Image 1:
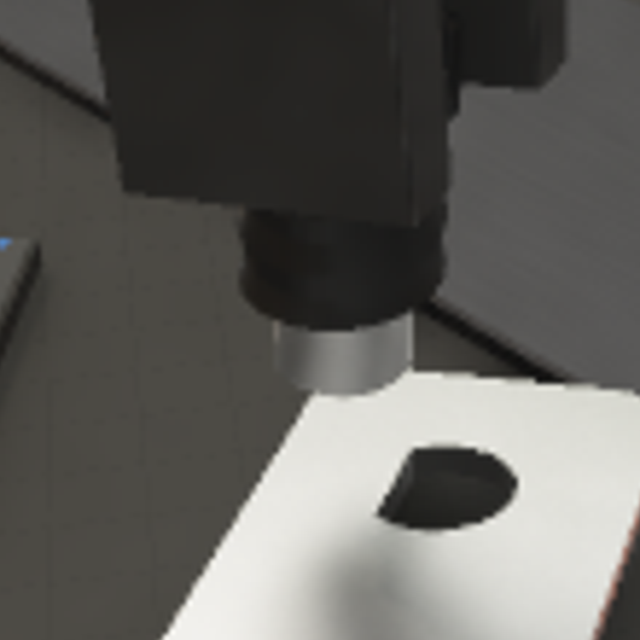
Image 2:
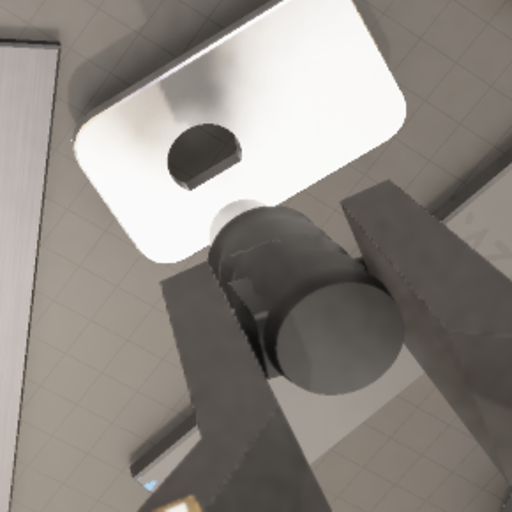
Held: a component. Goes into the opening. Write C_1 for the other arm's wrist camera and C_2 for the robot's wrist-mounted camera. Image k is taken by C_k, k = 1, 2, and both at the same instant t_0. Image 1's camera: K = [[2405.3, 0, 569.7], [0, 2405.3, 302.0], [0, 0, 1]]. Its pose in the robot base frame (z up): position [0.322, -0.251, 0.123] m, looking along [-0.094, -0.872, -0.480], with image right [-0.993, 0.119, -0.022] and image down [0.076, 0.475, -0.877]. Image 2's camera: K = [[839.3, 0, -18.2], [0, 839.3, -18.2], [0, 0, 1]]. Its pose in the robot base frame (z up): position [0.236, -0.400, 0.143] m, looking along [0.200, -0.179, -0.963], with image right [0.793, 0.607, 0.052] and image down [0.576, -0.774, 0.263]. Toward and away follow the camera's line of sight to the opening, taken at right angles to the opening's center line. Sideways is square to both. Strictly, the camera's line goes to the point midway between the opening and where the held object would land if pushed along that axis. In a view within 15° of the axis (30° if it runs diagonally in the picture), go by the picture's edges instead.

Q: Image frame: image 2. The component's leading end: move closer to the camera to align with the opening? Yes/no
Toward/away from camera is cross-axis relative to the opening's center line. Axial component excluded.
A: Yes
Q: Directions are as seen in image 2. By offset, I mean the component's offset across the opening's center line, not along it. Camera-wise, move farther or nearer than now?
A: Nearer
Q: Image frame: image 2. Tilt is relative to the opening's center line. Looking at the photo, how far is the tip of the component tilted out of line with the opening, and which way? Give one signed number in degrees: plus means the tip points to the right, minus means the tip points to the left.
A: -6°
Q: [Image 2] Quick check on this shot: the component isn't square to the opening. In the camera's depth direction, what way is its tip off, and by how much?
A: Away from the camera, 6°
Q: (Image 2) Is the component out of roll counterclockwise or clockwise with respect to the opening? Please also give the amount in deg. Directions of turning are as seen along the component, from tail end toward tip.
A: Clockwise, 19°
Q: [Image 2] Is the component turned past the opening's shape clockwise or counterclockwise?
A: clockwise
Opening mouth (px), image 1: [439, 487]
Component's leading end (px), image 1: [342, 356]
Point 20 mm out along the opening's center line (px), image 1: [427, 283]
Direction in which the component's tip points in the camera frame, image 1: [-0.06, 0.81, 0.58]
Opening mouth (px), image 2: [204, 158]
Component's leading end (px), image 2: [242, 232]
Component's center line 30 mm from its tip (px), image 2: [329, 327]
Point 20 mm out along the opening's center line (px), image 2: [244, 218]
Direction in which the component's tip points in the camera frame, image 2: [-0.08, -0.12, 0.99]
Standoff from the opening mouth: 11.4 mm
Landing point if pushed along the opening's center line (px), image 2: [220, 197]
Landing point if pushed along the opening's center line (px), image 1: [351, 469]
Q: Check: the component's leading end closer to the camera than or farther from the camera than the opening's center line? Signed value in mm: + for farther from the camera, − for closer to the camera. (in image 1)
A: 3.9
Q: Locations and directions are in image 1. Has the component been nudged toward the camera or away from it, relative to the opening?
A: Away from it
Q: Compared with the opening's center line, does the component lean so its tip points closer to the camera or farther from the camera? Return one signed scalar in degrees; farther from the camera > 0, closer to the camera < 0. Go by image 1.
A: 7
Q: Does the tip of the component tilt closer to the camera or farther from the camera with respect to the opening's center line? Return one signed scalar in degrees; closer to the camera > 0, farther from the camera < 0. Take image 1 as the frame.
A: -7
